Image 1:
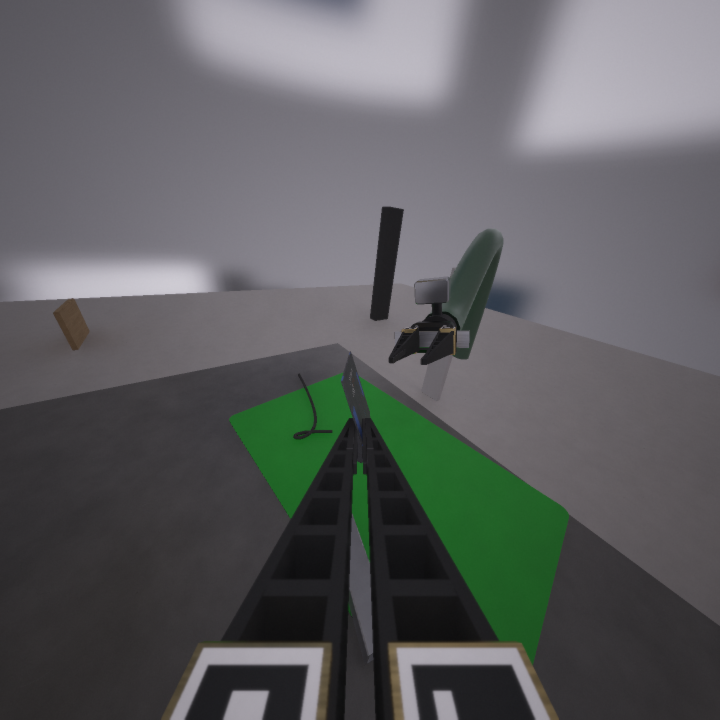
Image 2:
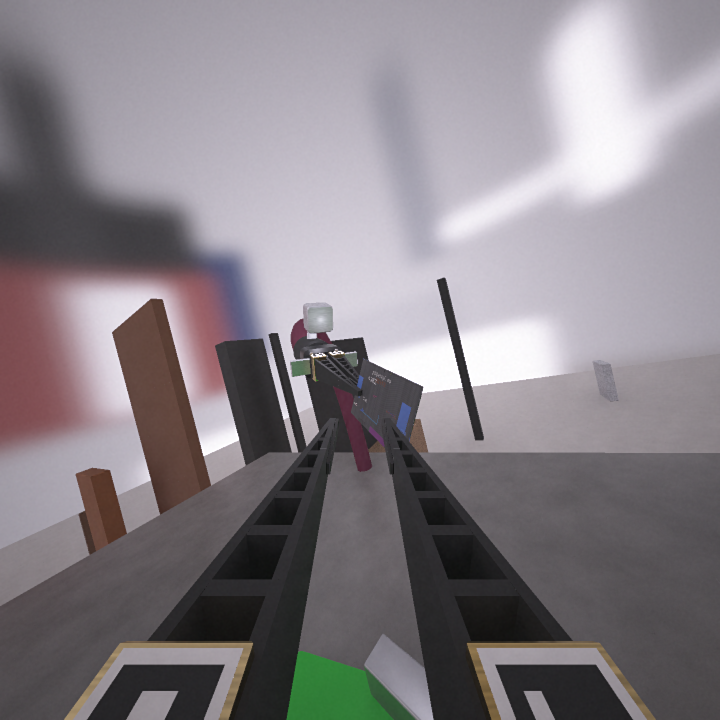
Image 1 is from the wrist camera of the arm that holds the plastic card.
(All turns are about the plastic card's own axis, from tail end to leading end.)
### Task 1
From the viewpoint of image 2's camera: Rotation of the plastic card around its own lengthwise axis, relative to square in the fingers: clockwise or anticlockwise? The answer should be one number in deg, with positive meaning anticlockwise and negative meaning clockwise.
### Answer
-17
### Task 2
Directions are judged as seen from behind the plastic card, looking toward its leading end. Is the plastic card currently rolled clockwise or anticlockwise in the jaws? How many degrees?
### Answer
anticlockwise, 17°
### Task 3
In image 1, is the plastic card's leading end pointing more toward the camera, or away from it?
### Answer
away
